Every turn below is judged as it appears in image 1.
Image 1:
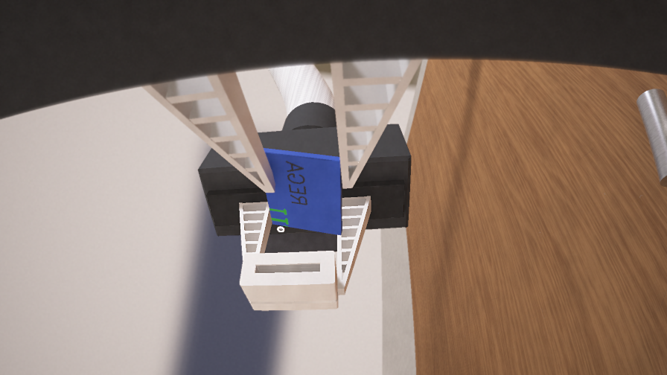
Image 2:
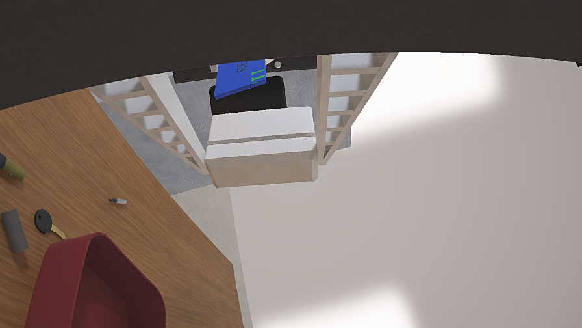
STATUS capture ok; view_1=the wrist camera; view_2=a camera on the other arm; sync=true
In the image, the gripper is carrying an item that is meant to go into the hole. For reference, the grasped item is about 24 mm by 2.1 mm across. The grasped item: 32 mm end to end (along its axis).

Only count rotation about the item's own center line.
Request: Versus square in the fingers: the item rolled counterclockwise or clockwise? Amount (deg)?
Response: Clockwise, 13 degrees
